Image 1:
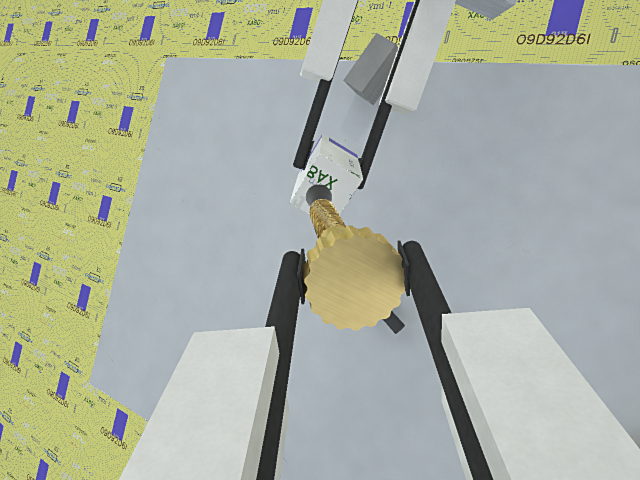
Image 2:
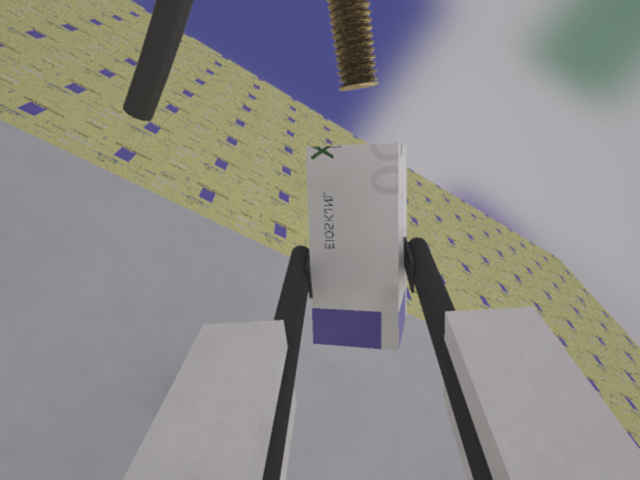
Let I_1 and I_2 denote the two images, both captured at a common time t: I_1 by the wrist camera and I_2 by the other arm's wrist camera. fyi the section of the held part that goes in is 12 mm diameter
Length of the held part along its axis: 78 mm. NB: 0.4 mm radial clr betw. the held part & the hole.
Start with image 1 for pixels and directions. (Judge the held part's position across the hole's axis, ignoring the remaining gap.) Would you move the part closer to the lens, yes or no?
Yes
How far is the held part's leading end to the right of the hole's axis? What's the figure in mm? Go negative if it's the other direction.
2
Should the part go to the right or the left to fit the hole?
It should go to the left.
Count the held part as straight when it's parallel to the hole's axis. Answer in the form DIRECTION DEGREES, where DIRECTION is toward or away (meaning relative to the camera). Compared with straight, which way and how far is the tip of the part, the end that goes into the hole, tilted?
away 5
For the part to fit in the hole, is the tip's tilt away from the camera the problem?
Yes
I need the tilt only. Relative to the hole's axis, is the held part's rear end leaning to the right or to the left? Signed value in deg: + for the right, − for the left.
8
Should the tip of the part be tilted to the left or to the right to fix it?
The tip should be tilted to the right.
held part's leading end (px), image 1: (322, 211)
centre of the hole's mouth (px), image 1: (318, 197)
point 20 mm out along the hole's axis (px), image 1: (317, 210)
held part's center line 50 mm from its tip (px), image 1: (340, 249)
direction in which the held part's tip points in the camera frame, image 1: [-0.12, -0.32, 0.94]
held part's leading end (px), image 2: (358, 87)
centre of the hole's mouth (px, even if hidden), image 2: (367, 147)
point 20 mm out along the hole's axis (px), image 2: (366, 76)
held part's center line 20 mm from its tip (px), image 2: (349, 12)
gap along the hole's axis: 17 mm
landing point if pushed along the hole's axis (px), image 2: (359, 147)
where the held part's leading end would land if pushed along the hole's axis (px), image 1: (322, 199)
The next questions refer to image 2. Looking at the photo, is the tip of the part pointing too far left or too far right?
It's pointing too far right.
